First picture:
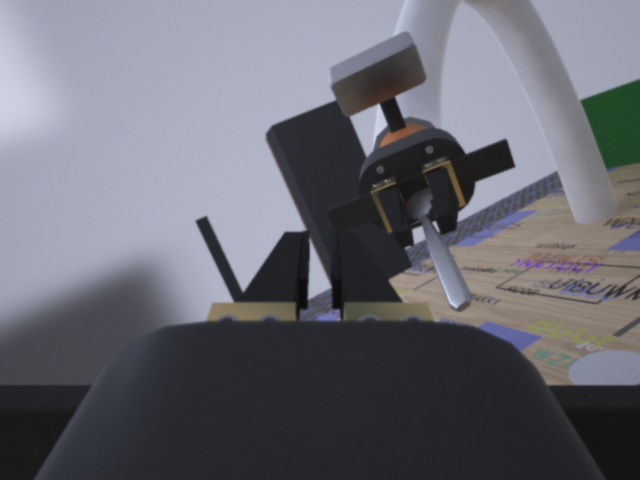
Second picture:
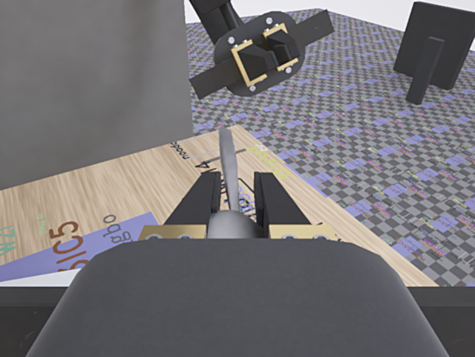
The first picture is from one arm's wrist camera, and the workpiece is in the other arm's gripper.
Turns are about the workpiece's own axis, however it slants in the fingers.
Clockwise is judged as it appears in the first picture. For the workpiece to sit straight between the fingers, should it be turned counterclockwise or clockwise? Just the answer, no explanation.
clockwise
